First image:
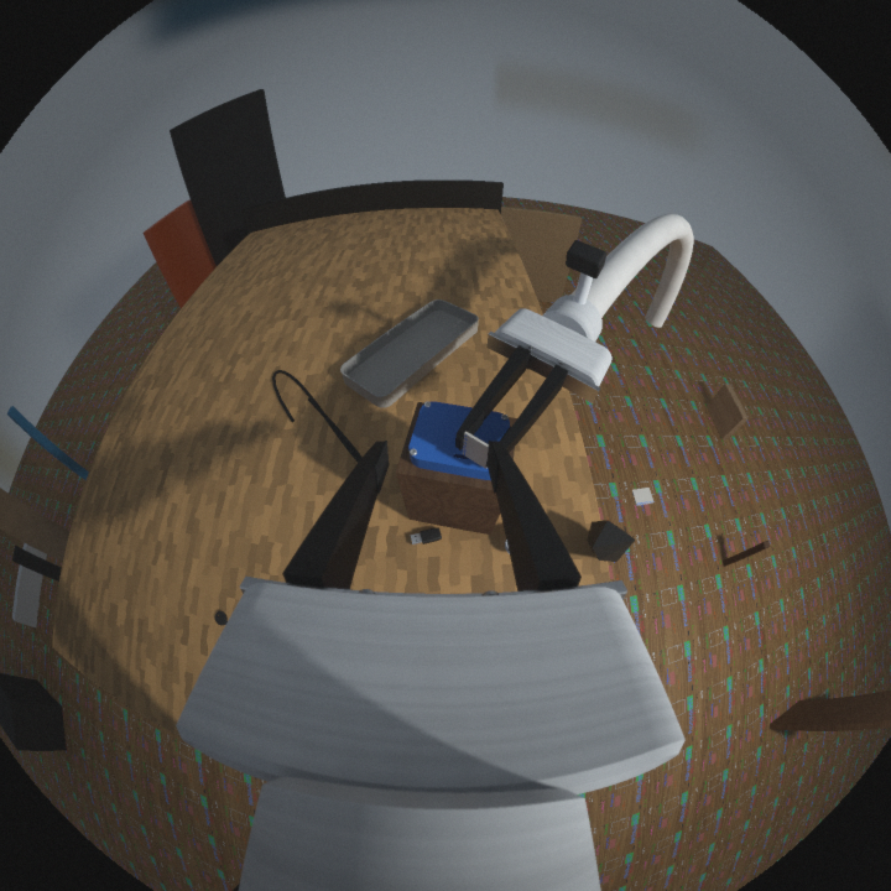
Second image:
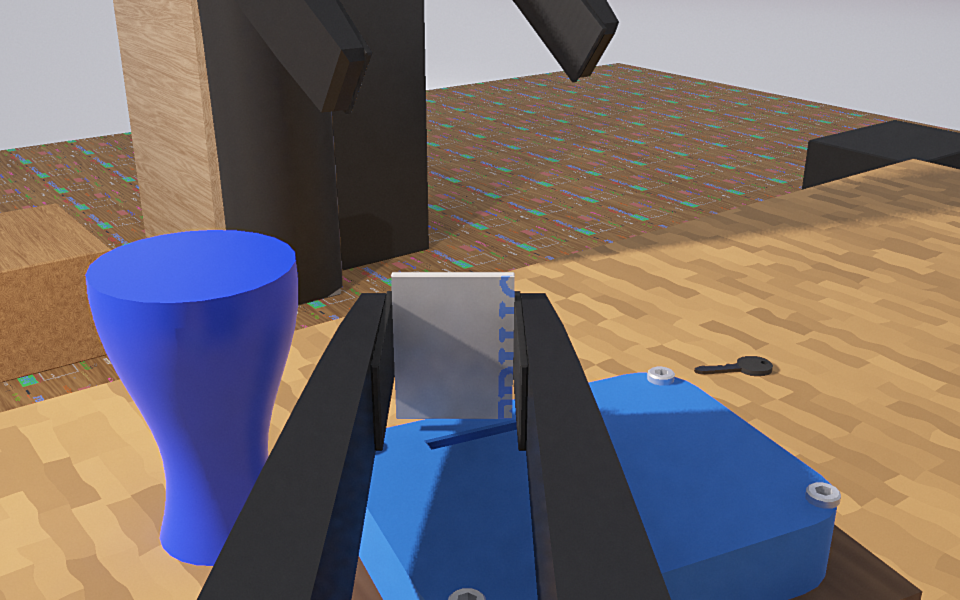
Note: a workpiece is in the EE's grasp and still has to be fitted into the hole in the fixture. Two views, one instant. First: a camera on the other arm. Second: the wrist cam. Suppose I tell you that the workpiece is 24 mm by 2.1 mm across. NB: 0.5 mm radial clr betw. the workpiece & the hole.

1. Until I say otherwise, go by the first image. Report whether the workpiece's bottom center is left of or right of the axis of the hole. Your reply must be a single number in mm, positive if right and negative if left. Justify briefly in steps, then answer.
Bottom at [474, 460], hole at [468, 457]
Gap along the axis ≈ 3.0 mm
Pushed straight in, it lands at [474, 462]
Its miss has a component of 6.4 px right
Scale that way ≈ 1.19 px/mm
Offset = 6.4 / 1.19 = 5.4 mm
So: +5.4
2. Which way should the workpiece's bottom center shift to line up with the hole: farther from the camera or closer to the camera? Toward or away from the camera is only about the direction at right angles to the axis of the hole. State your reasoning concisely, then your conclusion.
The first image: bottom at [474, 460], hole at [468, 457]
The second image: bottom at [454, 416], hole at [485, 431]
Let g be the gap along the axis, d the offset away from the first image's camera, and s the offset to the right in the first image
s ≈ 5.4 mm
In the first image it looks -1.7 mm out along the axis: 0.5 g + 0.87 d - 0.02 s = -1.7
In the second image it looks 3.0 mm out along the axis: 0.86 g - 0.46 d - 0.23 s = 3.0
Solving: g = 3.0 mm, d = -3.6 mm
So: Farther
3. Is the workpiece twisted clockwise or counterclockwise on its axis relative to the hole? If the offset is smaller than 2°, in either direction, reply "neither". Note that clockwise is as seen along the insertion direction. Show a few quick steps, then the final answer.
Across its bottom, its midline runs from [462, 453] to [486, 468]
Matched to the hole, that would run from [460, 458] to [489, 463]
So it's rolled about 25° clockwise
So: Clockwise
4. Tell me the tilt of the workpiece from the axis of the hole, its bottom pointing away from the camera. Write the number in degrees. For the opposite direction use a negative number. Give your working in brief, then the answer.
Bottom at [474, 460]
30 mm back along its center line: [478, 441]
If it were straight, that would be at [478, 441]
The difference has a component of 0.0 px farther from the camera
At about 1.12 px/mm, that's 0.0 / 1.12 = 0.0 mm
Its top leans asin(0.0 / 30) = 0° that way
So: 0
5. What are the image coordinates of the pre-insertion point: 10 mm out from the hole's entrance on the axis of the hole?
[469, 451]
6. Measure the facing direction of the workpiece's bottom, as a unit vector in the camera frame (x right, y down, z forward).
[-0.01, 0.52, 0.85]
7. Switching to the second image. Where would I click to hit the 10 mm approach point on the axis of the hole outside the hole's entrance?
[485, 389]
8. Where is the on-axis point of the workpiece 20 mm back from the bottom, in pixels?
[453, 329]
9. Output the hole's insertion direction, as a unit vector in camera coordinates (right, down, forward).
[0.00, 0.92, 0.40]
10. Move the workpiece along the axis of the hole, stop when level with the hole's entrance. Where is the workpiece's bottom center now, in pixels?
[454, 429]
